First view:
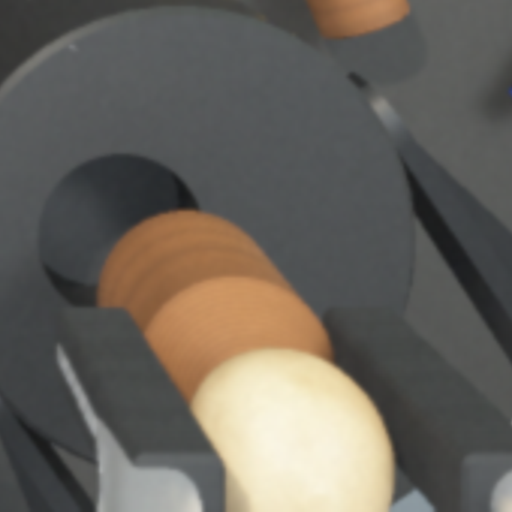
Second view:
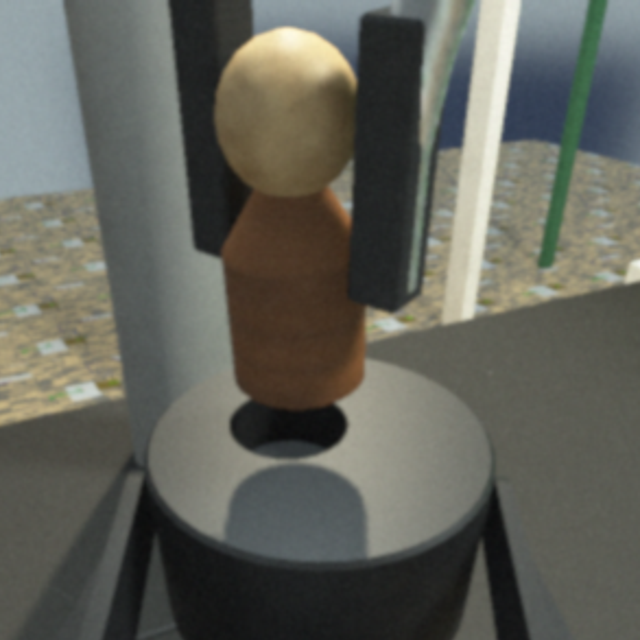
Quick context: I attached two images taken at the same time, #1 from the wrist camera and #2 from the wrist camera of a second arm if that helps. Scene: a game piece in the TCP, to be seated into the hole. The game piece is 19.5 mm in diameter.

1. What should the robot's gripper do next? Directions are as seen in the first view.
Swing the game piece's back end 2 deg to the right, pivoting on its leading end. Shift the game piece 4.2 mm to the left and 2.4 mm toward the top of the picture. Then slide it straight in.
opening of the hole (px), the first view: [121, 237]
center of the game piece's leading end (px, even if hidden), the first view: [186, 297]
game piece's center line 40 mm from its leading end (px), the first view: [306, 486]
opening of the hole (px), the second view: [288, 423]
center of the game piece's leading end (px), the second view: [299, 375]
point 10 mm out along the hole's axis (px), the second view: [287, 370]
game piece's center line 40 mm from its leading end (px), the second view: [286, 67]
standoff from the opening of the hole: 11.8 mm
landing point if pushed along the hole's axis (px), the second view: [300, 439]
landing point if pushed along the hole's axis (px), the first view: [156, 258]
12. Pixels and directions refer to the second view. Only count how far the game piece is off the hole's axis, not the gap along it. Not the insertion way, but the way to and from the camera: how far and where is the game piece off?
4.5 mm too close to the camera
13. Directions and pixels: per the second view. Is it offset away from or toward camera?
Toward
